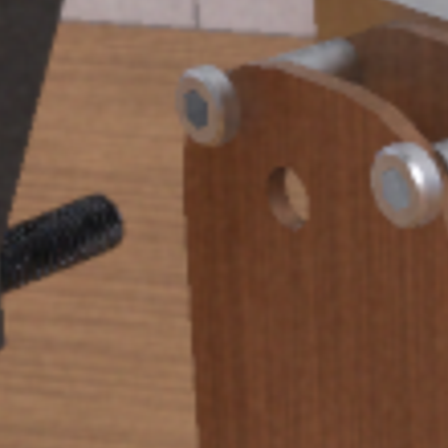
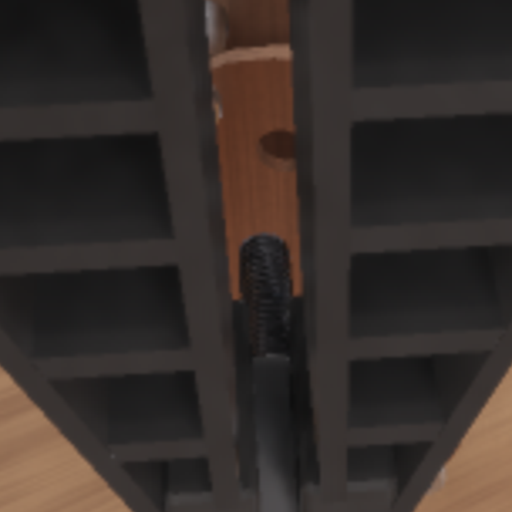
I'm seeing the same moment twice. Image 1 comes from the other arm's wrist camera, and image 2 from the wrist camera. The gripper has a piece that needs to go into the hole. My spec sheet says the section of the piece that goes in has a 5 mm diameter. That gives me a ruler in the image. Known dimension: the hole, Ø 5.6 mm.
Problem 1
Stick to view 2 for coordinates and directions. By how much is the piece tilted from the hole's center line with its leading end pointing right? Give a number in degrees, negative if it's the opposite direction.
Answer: -8

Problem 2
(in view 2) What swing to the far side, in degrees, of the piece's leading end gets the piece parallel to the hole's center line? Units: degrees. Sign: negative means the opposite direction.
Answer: -2

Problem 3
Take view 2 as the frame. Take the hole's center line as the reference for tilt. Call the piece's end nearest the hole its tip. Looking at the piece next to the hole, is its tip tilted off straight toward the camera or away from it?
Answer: Its tip is tilted off away from the camera.

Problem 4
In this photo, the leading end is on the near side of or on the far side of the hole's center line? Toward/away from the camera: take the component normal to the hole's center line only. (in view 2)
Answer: Near side

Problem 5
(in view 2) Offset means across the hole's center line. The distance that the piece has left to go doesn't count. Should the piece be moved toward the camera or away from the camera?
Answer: away from the camera
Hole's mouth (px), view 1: x=287, y=198
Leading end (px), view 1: x=104, y=220
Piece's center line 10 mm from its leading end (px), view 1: x=14, y=257
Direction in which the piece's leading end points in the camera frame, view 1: [0.60, -0.32, 0.73]
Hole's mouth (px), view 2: x=282, y=151
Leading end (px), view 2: x=263, y=251
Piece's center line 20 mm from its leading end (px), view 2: x=274, y=409
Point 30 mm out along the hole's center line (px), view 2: x=251, y=358
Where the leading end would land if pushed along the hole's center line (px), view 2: x=282, y=126
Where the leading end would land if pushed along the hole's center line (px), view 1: x=287, y=162
